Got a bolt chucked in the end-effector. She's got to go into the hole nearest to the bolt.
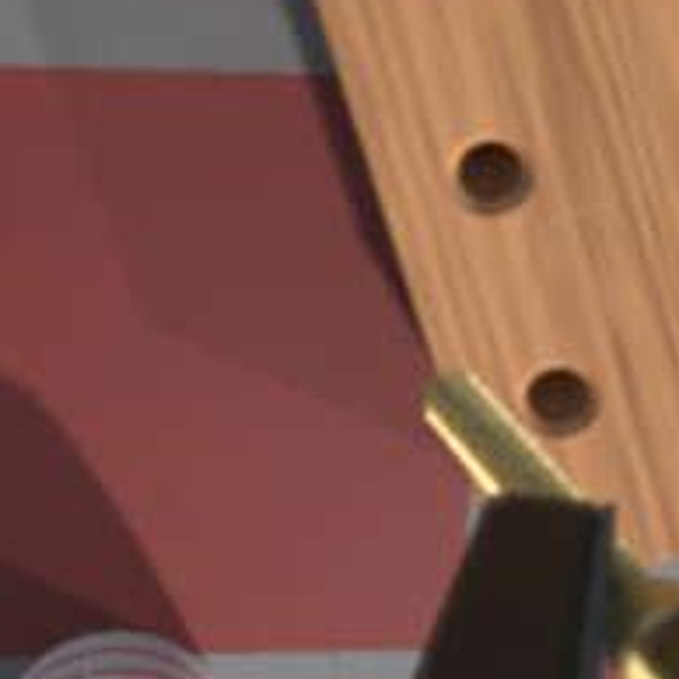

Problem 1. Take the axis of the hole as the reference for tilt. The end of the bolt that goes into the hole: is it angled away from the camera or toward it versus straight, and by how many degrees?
Toward the camera, 2°

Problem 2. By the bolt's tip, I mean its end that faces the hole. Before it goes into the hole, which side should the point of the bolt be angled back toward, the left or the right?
It should be angled back toward the right.

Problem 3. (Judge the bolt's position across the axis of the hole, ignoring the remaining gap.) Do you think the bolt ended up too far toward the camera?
No

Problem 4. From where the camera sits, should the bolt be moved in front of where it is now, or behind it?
in front

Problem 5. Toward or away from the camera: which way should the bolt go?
Toward the camera

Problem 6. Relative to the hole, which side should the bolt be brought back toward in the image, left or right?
Right

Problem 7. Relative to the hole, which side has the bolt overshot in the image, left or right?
Left

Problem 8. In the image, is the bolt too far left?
Yes
